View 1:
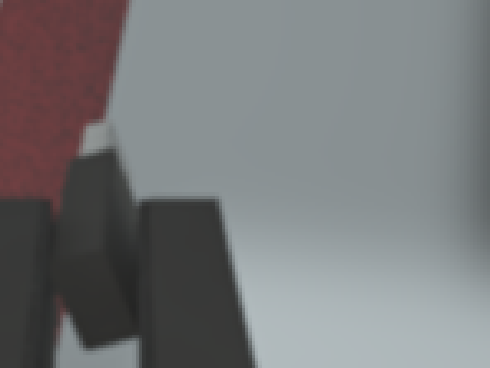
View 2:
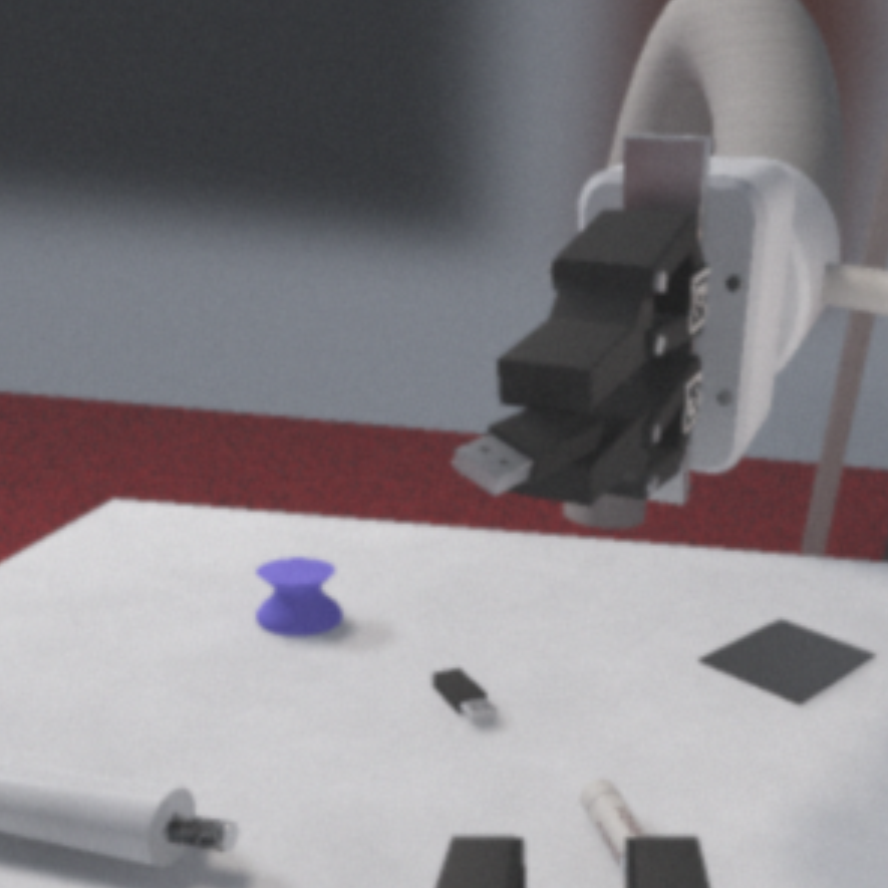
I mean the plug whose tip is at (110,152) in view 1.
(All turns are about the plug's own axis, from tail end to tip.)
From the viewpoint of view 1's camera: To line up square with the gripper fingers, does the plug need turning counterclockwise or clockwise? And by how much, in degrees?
Clockwise, 20°
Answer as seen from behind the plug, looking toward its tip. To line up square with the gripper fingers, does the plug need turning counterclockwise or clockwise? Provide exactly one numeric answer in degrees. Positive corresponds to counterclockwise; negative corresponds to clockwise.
-20
